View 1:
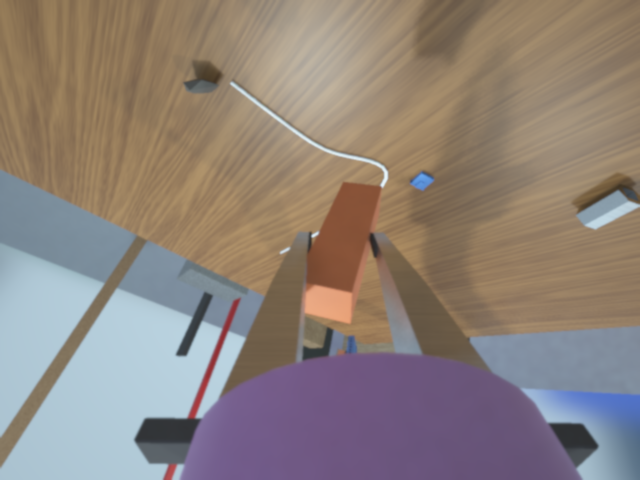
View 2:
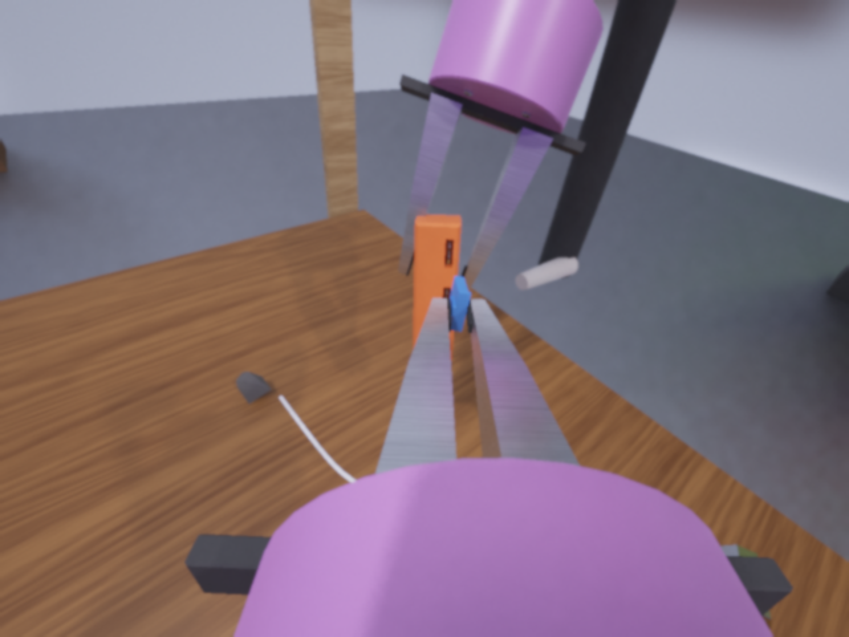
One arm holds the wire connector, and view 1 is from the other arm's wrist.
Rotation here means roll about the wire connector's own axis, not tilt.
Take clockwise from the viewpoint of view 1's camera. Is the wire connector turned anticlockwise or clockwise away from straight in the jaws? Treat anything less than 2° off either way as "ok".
Anticlockwise

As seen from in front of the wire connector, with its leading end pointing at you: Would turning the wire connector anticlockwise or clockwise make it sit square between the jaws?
Clockwise

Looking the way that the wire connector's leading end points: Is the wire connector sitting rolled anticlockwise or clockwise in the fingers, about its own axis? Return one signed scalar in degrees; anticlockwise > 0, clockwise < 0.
-8

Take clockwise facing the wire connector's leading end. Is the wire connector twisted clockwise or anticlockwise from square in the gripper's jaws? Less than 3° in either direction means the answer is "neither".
Anticlockwise
